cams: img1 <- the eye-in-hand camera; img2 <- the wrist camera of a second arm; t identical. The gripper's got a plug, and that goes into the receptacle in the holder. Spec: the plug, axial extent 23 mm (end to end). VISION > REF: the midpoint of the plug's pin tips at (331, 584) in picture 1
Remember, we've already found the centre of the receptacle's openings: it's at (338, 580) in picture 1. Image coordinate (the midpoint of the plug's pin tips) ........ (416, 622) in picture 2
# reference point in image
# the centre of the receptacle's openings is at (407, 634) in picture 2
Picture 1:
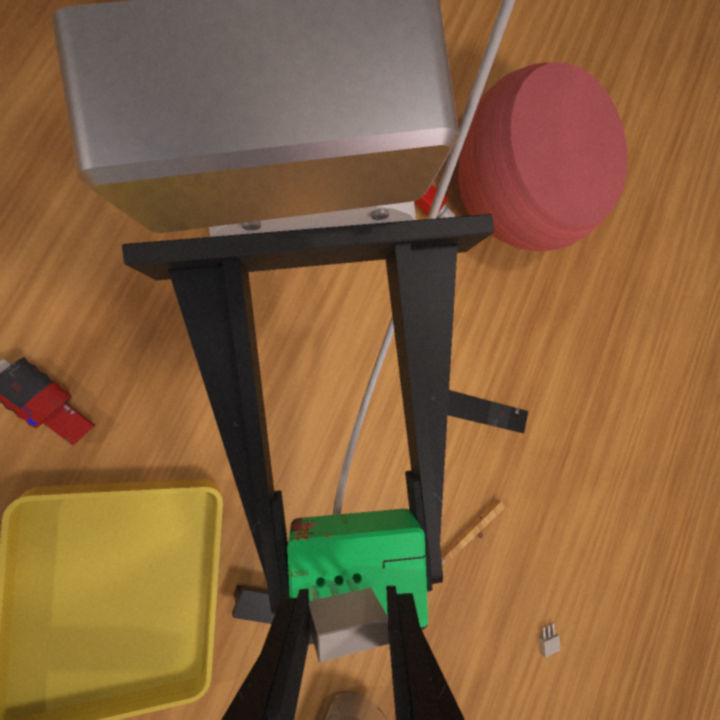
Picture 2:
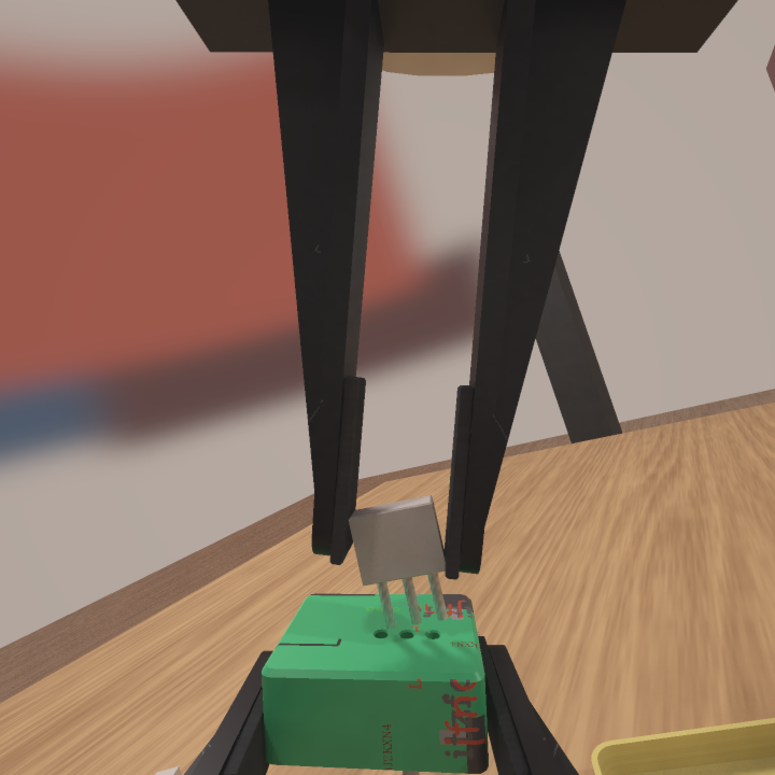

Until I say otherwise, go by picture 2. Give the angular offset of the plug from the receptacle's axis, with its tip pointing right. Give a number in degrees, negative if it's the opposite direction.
10
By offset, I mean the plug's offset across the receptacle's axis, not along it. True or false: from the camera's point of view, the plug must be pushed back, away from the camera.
True
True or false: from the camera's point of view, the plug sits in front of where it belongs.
True
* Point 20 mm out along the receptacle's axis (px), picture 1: (344, 627)
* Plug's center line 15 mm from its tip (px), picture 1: (345, 618)
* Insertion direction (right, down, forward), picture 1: [-0.11, -0.01, 0.99]
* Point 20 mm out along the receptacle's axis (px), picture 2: (402, 531)
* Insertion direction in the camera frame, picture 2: [0.04, 1.00, -0.01]
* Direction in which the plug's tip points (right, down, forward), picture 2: [0.22, 0.98, -0.03]
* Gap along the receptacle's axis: 2.6 mm
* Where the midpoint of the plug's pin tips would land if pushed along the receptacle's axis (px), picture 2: (417, 635)
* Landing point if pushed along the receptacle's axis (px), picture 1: (331, 579)
